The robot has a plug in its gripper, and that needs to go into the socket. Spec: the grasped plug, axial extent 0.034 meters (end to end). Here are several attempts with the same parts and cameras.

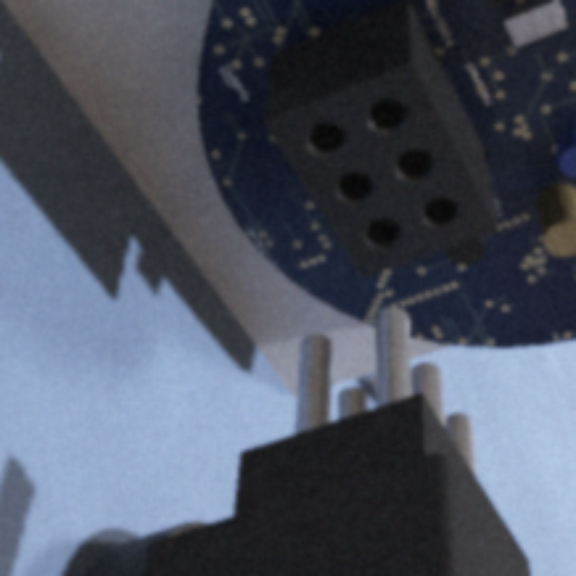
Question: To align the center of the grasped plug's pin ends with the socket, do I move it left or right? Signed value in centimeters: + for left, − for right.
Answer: 0.00
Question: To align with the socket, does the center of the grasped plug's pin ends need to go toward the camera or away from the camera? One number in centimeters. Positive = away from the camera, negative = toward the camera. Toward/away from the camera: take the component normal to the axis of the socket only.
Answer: 0.00
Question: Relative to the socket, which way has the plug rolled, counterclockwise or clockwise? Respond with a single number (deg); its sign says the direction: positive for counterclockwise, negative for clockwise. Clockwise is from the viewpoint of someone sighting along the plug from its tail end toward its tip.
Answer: 0
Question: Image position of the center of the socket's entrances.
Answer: (385, 177)
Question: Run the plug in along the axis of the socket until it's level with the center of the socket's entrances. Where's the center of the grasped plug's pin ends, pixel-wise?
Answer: (385, 177)

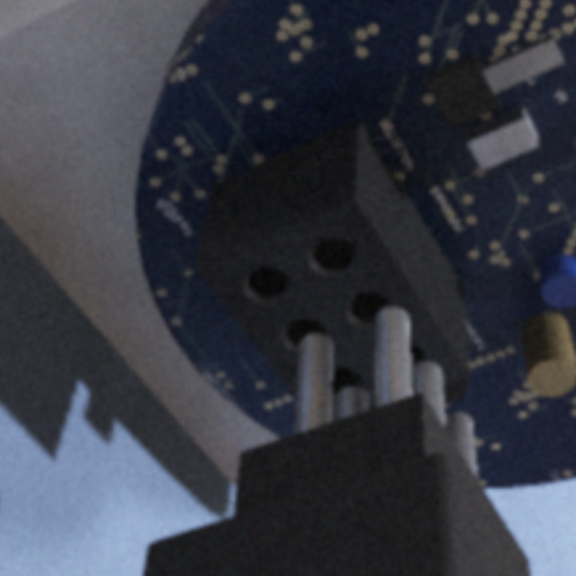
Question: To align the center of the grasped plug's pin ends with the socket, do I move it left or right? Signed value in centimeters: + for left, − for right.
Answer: 0.56
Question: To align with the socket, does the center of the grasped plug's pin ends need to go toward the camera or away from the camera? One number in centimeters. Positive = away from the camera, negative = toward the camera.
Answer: 0.22
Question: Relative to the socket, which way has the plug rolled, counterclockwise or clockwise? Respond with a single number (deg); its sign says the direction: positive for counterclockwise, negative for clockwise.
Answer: -3
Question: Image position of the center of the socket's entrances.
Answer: (337, 323)
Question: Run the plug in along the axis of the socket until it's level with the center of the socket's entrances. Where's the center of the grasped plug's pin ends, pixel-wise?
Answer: (389, 309)

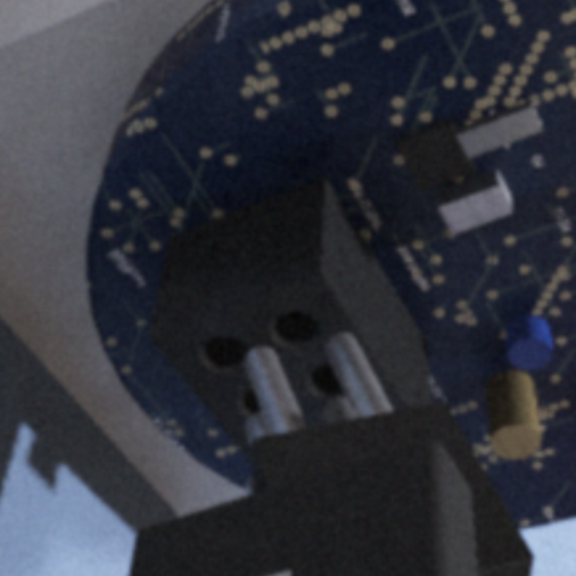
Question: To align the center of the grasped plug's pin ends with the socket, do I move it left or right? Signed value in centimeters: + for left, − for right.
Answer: 0.04
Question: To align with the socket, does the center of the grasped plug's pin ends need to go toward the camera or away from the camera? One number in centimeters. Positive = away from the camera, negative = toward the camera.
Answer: 0.21
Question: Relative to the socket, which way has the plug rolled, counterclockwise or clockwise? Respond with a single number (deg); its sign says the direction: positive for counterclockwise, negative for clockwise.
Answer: -29
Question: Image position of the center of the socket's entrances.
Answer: (297, 393)
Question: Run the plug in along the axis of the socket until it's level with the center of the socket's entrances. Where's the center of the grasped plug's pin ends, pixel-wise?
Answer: (301, 379)

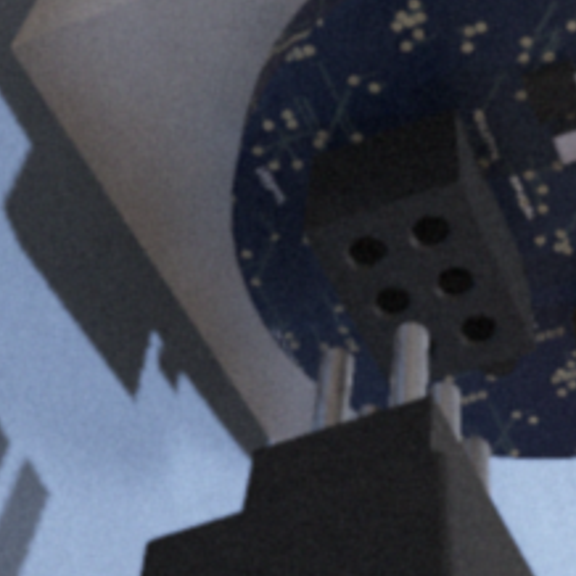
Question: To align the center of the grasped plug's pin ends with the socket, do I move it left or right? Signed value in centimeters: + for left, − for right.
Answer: -0.19
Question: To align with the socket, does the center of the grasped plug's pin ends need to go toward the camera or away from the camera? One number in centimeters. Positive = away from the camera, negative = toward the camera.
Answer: 0.44
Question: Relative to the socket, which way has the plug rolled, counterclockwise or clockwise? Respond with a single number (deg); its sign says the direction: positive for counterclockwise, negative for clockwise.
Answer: 2
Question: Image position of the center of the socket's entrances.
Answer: (424, 293)
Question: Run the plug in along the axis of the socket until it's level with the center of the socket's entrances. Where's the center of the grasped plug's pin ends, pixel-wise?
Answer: (407, 264)

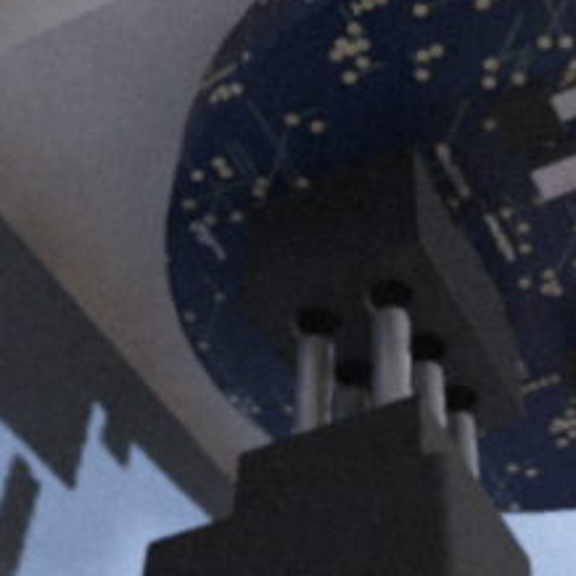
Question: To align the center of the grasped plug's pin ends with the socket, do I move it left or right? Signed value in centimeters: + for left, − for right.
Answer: 0.00
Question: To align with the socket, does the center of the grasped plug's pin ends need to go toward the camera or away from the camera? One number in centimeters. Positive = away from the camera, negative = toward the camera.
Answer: -0.01
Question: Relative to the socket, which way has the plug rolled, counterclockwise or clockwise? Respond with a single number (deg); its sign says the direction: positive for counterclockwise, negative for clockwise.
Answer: 0
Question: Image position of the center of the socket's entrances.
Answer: (388, 364)
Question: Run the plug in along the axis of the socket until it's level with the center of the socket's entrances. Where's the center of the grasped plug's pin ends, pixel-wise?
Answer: (388, 365)

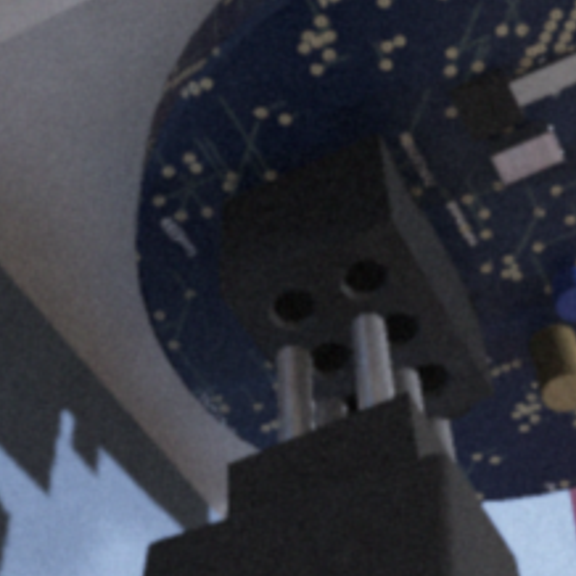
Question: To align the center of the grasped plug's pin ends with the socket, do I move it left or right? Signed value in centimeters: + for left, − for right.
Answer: -0.03
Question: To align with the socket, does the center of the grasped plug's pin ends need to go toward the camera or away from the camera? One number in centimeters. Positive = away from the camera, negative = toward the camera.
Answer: -0.01
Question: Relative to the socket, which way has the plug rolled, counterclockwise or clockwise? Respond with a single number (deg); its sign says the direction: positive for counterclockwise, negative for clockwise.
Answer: 0
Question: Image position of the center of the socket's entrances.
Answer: (363, 346)
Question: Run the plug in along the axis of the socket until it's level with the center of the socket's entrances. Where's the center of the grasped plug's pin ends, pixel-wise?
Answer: (360, 347)

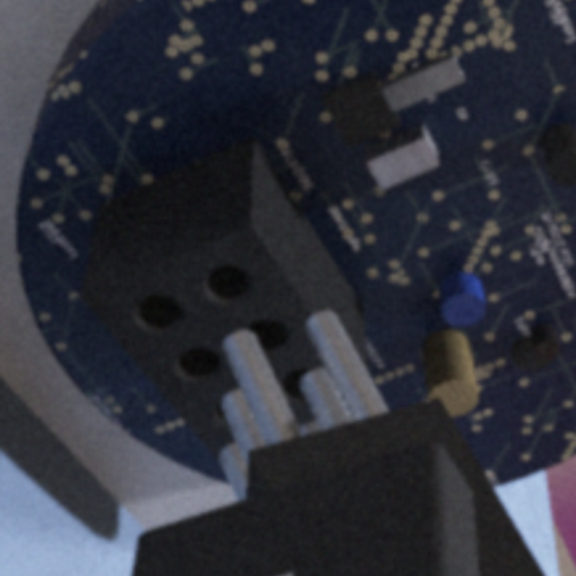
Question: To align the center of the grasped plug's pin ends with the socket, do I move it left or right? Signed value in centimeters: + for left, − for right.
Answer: 0.44
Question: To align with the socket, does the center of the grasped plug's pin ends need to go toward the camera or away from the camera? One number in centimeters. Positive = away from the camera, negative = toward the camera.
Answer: 0.37
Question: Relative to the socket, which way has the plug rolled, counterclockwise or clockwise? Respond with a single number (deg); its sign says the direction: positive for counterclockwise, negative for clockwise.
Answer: -30
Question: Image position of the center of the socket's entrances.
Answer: (232, 351)
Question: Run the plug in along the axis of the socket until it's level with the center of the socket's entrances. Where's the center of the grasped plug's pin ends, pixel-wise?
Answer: (276, 325)
